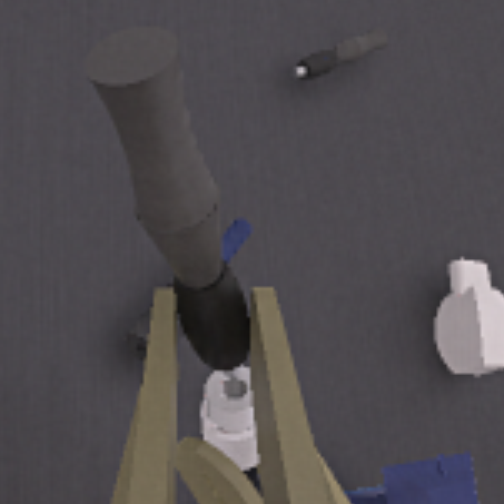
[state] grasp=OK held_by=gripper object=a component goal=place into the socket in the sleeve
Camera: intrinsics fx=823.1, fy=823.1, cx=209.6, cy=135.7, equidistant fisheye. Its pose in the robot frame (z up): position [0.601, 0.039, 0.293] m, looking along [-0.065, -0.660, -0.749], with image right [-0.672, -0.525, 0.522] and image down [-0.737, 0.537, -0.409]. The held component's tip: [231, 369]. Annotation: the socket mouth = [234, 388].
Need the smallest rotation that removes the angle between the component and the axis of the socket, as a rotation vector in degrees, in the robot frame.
[6, -5, -5]

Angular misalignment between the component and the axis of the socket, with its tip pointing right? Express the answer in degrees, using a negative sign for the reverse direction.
8.3

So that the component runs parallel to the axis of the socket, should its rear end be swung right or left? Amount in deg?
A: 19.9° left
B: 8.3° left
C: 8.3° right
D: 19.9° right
C

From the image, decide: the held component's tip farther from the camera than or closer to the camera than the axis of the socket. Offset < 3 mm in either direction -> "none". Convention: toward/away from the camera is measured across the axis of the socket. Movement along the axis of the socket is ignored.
none

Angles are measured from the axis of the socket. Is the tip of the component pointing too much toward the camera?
No

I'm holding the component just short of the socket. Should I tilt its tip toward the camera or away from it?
Toward the camera.

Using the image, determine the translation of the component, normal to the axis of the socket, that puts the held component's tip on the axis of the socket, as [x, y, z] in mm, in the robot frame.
[-0.6, 0.7, 0.5]
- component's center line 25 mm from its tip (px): [208, 299]
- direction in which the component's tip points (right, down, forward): [0.19, 0.74, 0.65]
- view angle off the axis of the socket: 35.0°
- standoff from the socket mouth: 5.3 mm
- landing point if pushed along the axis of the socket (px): [232, 384]
